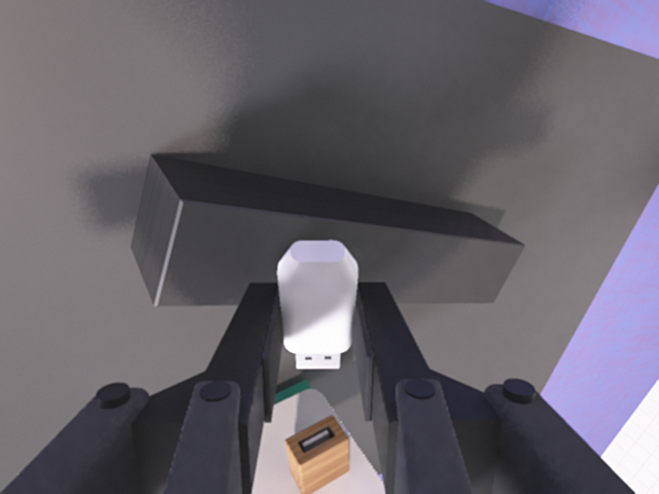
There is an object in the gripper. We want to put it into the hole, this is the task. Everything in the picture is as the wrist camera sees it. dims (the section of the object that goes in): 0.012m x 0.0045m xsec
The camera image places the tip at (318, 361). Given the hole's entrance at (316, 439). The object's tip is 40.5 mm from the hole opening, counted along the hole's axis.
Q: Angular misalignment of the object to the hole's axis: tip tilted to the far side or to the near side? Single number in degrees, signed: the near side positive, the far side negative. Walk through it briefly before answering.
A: If it were straight, the object would be seen about 41° from end-on
It's seen about 31° from end-on
Its rear end leans 41 - 31 = 10° to the near side, so its tip points to the far side
=> -10
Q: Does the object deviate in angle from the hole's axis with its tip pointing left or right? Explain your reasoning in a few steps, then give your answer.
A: Tip at (318, 361)
30 mm back along its center line: (317, 295)
If it were straight, that would be at (311, 279)
The difference has a component of 4.4 px right
At about 4.14 px/mm, that's 4.4 / 4.14 = 1.1 mm
Its rear end leans asin(1.1 / 30) = 2° that way, so its tip points left
=> Left
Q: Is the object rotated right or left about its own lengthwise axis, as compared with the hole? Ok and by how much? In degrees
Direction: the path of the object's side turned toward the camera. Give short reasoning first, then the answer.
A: Across its tip, its midline runs from (297, 361) to (339, 361)
Matched to the hole, that would run from (299, 371) to (336, 352)
So it's rolled about 29° left
=> 29 degrees left
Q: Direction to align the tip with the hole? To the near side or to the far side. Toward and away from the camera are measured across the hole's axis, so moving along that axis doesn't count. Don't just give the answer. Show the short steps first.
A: Tip at (318, 361), hole at (316, 439)
Gap along the axis ≈ 40.5 mm
Pushed straight in, it lands at (324, 443)
Its miss has a component of 5.1 px to the near side
Scale that way ≈ 2.73 px/mm
Offset = 5.1 / 2.73 = 1.9 mm
=> Far side
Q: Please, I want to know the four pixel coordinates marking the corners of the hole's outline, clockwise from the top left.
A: (297, 442), (328, 425), (336, 435), (303, 453)
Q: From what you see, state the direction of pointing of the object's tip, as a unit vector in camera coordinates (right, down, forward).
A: [-0.02, 0.70, 0.71]
